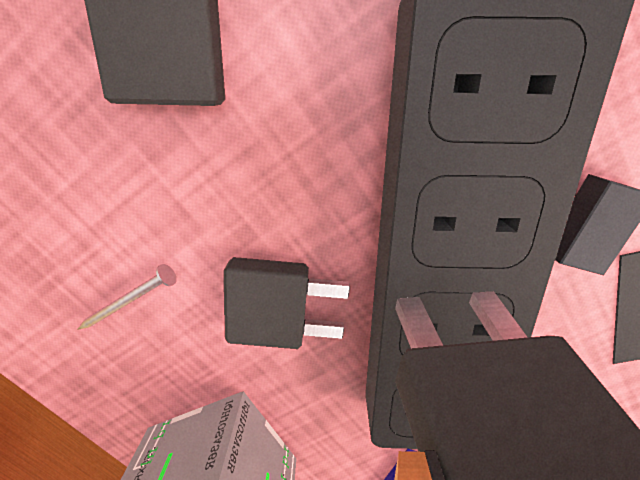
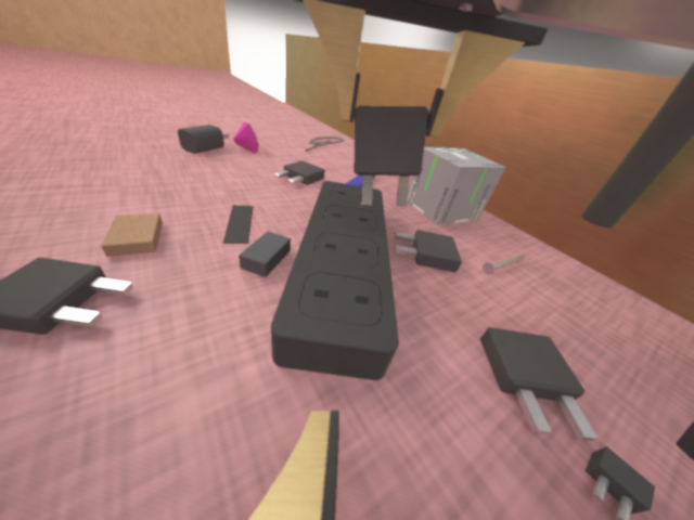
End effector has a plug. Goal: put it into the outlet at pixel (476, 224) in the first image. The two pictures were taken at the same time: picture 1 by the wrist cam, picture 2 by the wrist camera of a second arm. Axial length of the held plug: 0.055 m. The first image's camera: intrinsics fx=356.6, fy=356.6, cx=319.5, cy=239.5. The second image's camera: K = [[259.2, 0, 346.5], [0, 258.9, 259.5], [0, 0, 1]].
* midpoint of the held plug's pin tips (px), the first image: (443, 298)
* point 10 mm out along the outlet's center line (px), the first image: (488, 235)
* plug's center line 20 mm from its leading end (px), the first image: (477, 358)
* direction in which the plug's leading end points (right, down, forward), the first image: [-0.13, -0.59, 0.80]
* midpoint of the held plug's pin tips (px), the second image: (384, 205)
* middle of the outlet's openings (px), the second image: (347, 249)
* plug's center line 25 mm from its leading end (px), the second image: (387, 163)
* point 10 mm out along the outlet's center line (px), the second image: (349, 236)
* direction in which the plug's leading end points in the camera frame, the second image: [-0.01, 0.91, 0.42]
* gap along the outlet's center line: 30.3 mm
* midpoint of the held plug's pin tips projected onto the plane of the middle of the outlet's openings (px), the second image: (373, 244)
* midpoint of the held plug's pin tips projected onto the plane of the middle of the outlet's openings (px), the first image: (418, 252)

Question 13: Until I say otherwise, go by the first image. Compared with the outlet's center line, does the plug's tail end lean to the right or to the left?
right

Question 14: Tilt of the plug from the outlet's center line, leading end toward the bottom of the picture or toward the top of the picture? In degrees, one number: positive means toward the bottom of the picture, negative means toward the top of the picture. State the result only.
-13

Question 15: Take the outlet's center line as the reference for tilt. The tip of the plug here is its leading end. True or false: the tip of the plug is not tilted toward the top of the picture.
False

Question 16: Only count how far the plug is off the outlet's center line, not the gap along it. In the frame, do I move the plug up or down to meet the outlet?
up
